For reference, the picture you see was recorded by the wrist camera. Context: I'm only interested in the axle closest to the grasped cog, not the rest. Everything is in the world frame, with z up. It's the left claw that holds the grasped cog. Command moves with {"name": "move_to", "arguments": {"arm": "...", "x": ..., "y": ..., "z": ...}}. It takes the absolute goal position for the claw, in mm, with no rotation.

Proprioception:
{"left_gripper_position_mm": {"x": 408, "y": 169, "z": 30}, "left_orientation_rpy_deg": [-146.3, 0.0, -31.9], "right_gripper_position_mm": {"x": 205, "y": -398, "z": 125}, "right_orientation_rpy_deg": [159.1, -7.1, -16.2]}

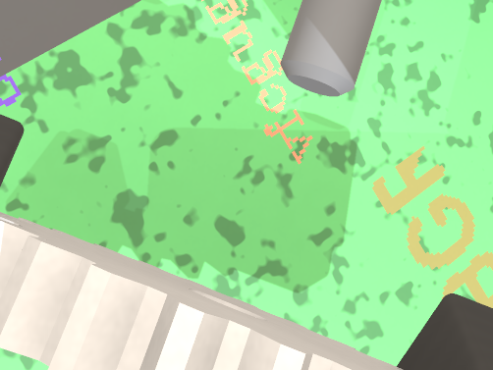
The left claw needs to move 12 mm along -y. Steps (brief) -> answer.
Now at {"x": 408, "y": 169, "z": 30}
Move by {"x": 0, "y": -12, "z": 0}
x: 408 + 0 = 408
y: 169 - 12 = 157
z: 30 + 0 = 30
Answer: {"name": "move_to", "arguments": {"arm": "left", "x": 408, "y": 157, "z": 30}}
